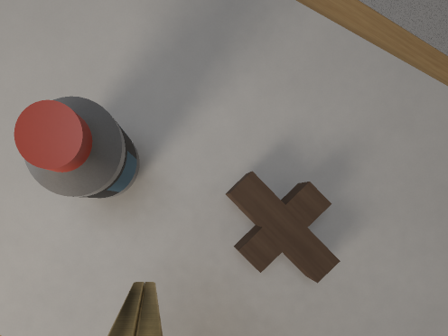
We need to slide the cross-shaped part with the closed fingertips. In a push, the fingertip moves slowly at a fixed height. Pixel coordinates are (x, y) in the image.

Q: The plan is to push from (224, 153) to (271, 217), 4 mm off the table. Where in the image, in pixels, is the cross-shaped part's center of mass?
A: (280, 226)

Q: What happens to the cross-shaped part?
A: It slides along with almost no turn.
